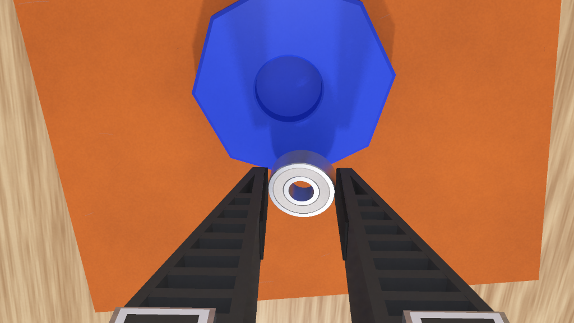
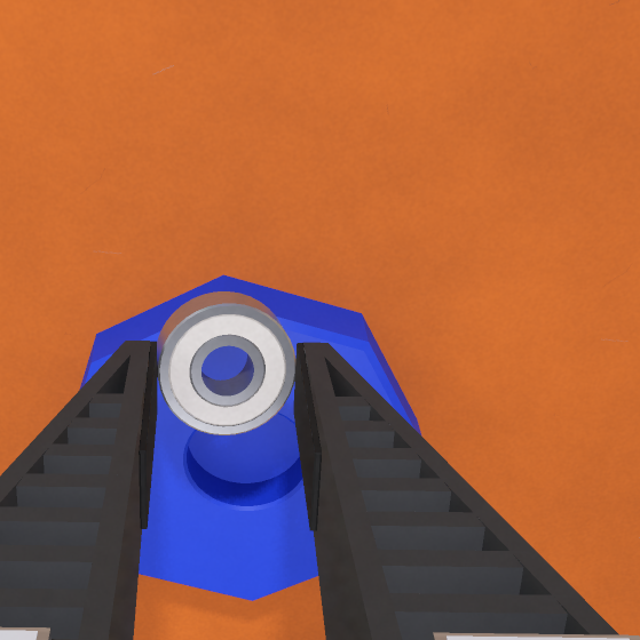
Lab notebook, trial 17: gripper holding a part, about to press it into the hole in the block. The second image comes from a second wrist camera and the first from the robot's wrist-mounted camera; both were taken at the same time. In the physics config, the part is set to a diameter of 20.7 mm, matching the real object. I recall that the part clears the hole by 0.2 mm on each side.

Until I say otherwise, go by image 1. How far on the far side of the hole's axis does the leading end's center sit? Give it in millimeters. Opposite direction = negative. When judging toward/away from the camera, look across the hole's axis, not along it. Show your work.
Image 1: leading end at [303, 177], hole at [288, 90]
Image 2: leading end at [222, 356], hole at [247, 460]
Let g be the gap along the axis, d the offset away from image 1's camera, and s the offset to the right in image 1
s ≈ 4.2 mm
In image 1 it looks 27.1 mm out along the axis: 0.23 g + 0.97 d - 0.05 s = 27.1
In image 2 it looks -16.1 mm out along the axis: 0.6 g - 0.8 d - 0.03 s = -16.1
Solving: g = 8.3 mm, d = 26.2 mm
=> 26.2
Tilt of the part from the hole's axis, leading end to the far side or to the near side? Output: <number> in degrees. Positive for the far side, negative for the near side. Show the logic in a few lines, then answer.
Leading end at [303, 177]
10 mm back along its center line: [300, 196]
If it were straight, that would be at [303, 190]
The difference has a component of 6.9 px to the far side
At about 3.05 px/mm, that's 6.9 / 3.05 = 2.3 mm
Its rear end leans asin(2.3 / 10) = 13° that way, so its leading end points to the near side
=> -13
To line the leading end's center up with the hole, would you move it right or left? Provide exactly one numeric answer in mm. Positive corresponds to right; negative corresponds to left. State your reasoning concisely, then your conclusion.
Leading end at [303, 177], hole at [288, 90]
Gap along the axis ≈ 8.3 mm
Pushed straight in, it lands at [302, 167]
Its miss has a component of 13.2 px right
Scale that way ≈ 3.11 px/mm
Offset = 13.2 / 3.11 = 4.2 mm
=> -4.2
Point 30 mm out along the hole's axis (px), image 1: [287, 117]
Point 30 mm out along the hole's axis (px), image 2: [253, 581]
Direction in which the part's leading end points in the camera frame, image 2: [-0.09, -0.29, 0.95]
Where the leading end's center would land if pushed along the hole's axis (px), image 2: [221, 329]
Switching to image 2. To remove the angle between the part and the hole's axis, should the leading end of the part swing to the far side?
No
